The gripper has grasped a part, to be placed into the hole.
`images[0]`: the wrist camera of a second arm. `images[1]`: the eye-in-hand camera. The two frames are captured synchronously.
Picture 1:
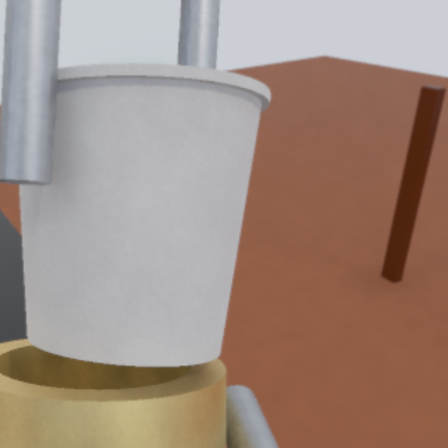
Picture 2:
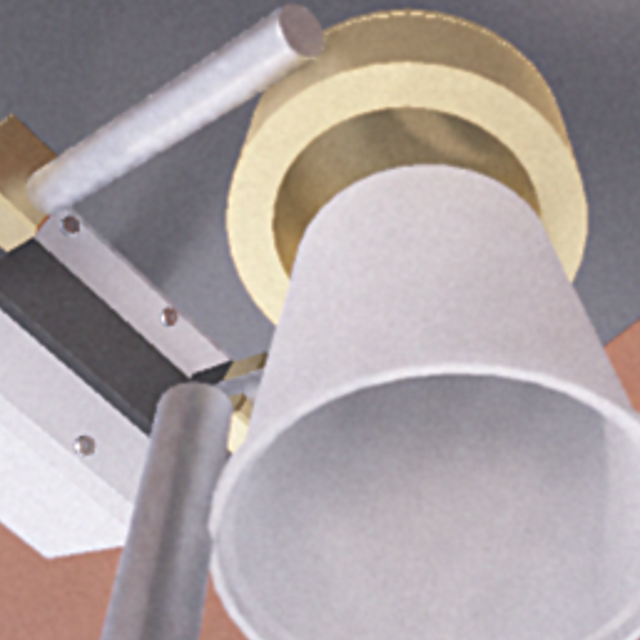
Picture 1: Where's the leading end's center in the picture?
[121, 342]

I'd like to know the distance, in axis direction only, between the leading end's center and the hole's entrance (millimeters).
4.3

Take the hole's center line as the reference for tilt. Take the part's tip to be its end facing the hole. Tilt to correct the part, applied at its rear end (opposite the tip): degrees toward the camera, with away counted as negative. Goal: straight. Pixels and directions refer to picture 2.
3°

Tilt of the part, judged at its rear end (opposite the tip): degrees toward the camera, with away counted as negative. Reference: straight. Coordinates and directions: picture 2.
-3°

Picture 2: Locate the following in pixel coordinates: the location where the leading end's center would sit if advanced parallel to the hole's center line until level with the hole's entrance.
[424, 263]

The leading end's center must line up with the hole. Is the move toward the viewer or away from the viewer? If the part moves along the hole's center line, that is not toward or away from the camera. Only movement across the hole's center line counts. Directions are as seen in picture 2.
Toward

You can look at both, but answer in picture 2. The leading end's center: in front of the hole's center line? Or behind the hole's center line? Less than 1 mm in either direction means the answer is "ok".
Behind

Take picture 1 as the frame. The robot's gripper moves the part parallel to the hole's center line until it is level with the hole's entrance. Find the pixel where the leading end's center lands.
[121, 362]

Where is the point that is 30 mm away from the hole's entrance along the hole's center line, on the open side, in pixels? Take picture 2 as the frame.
[405, 348]

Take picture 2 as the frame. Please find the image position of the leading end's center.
[424, 278]

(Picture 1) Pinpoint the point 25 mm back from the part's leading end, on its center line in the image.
[127, 223]

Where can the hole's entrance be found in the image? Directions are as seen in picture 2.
[406, 229]

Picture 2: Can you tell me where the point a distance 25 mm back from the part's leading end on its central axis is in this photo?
[434, 389]

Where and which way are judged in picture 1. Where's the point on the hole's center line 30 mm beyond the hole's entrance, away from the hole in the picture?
[89, 220]

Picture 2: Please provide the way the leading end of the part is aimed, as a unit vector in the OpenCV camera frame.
[-0.01, -0.45, 0.89]

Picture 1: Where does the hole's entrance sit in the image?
[90, 361]

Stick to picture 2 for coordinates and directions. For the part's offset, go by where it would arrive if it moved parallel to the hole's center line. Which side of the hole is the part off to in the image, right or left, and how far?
Right, 2.8 mm

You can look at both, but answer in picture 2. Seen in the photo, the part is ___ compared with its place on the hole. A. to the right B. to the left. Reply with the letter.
A

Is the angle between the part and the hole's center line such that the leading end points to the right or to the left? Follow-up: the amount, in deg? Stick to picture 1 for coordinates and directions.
3 deg left
